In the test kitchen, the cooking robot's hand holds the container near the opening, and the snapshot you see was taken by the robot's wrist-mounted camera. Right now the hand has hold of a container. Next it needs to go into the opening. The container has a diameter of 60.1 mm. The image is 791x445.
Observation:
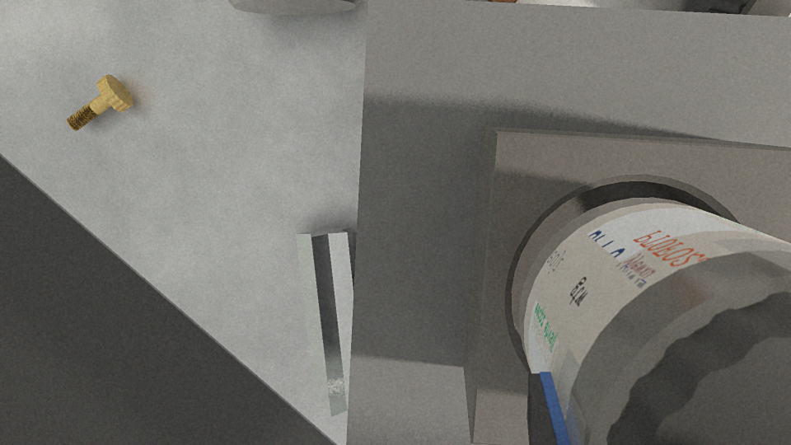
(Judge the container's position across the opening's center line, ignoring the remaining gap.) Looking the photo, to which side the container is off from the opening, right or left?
Left
